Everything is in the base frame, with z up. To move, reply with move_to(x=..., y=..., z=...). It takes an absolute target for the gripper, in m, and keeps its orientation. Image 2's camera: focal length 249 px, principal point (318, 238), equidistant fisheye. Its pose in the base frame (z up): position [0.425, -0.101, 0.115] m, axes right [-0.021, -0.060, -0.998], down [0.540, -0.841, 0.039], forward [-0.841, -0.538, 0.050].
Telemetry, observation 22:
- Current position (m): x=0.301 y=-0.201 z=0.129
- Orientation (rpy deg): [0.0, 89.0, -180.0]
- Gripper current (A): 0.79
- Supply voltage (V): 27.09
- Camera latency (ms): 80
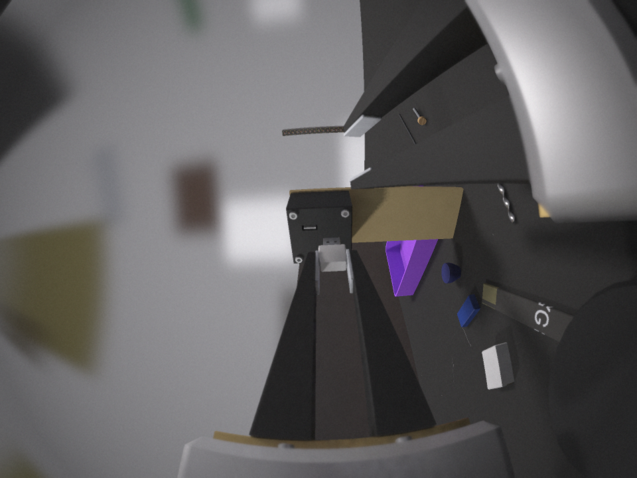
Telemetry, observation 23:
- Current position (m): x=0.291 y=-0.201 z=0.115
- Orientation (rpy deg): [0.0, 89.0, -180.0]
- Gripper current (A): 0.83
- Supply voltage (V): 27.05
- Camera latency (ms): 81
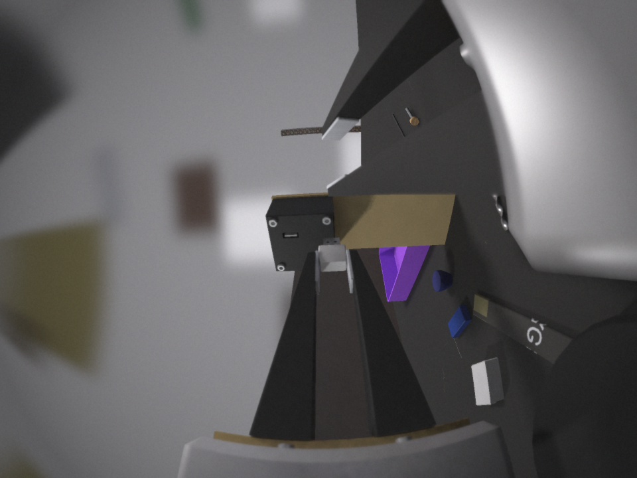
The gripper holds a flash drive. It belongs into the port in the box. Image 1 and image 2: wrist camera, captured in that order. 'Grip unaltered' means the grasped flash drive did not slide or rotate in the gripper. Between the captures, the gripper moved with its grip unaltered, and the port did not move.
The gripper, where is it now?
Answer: x=0.291 y=-0.201 z=0.115
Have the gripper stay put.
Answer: move_to(x=0.291, y=-0.201, z=0.115)
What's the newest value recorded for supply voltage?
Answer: 27.05 V
